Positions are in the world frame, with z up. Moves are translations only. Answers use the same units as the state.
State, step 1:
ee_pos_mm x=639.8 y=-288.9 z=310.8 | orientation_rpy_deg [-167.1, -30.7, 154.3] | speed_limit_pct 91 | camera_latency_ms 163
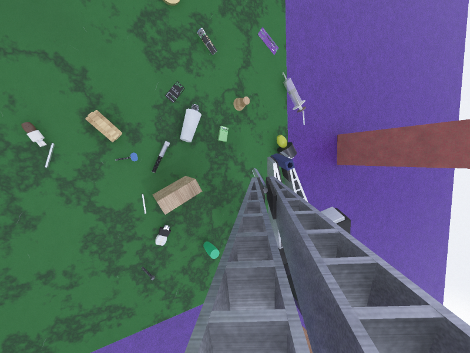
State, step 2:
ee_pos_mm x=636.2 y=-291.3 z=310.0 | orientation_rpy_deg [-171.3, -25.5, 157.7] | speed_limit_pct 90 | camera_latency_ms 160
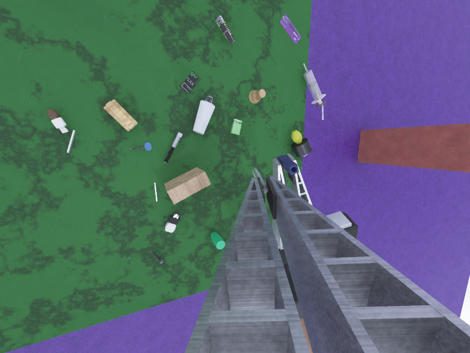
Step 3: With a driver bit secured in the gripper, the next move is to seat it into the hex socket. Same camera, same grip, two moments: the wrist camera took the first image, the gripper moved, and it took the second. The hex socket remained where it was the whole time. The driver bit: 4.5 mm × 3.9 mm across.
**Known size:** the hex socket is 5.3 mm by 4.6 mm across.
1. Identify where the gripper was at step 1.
x=639.8 y=-288.9 z=310.8
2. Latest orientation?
[-171.3, -25.5, 157.7]
